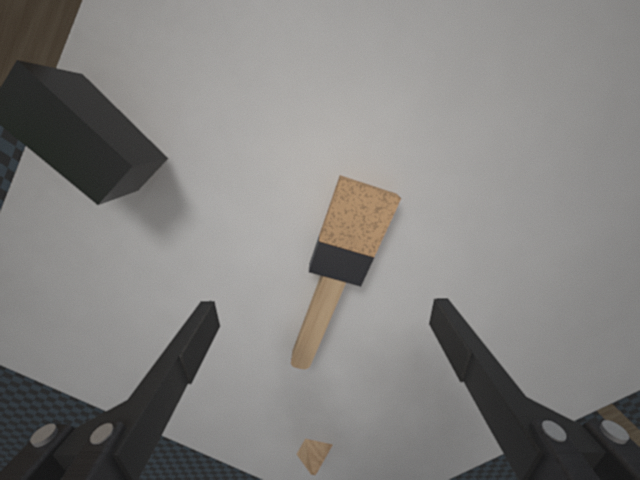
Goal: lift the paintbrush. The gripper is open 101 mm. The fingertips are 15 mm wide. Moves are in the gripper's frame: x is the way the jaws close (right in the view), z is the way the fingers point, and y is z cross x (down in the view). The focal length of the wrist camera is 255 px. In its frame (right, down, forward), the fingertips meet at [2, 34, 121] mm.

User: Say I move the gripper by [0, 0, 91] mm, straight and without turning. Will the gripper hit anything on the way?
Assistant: Yes
